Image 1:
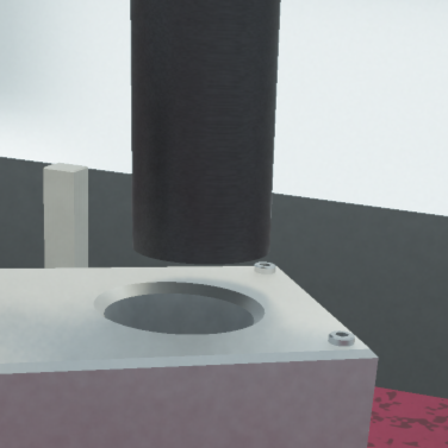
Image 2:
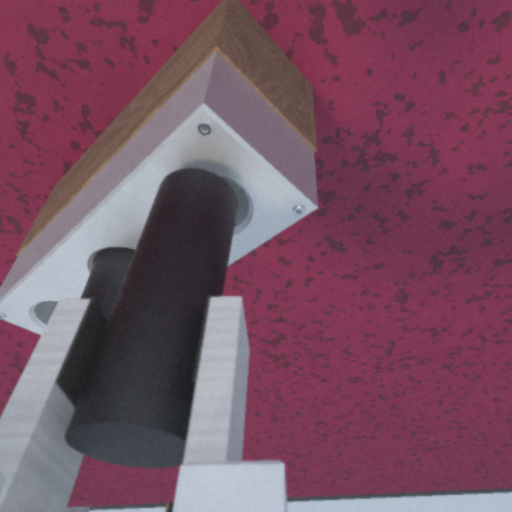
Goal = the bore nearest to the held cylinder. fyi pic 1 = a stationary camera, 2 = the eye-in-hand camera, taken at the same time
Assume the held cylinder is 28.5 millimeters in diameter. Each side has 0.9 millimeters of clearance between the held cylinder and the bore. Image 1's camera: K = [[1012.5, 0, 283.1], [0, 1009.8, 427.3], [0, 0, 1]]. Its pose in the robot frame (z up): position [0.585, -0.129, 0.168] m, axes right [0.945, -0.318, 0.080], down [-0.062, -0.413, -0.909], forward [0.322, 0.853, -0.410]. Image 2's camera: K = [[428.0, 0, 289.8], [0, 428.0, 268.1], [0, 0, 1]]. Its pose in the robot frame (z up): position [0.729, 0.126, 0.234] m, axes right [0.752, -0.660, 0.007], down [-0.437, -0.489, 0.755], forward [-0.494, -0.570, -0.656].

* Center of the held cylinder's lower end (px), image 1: (201, 247)
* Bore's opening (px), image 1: (180, 306)
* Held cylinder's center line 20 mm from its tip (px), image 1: (203, 149)
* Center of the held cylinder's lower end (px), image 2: (198, 201)
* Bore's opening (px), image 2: (210, 207)
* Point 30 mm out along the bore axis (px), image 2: (200, 264)
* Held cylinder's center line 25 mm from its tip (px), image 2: (185, 251)
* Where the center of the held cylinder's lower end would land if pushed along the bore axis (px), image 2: (201, 184)
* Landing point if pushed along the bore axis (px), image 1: (199, 291)
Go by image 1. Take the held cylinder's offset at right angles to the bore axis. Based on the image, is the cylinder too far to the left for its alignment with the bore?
No
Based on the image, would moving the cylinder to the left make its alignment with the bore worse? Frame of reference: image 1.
No
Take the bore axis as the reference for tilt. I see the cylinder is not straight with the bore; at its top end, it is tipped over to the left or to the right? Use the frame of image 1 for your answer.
It is tipped to the left.
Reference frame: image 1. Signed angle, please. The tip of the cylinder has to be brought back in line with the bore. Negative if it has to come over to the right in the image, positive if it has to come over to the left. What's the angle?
2°
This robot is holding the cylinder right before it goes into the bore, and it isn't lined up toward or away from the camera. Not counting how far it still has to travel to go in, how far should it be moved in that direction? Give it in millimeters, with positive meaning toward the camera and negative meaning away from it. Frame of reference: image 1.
+10.9 mm
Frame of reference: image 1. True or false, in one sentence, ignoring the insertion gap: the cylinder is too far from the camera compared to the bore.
True, it is too far from the camera.
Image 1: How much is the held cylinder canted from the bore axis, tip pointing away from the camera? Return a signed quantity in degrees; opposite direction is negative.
-2
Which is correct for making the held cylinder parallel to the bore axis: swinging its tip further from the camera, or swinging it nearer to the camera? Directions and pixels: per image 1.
Further
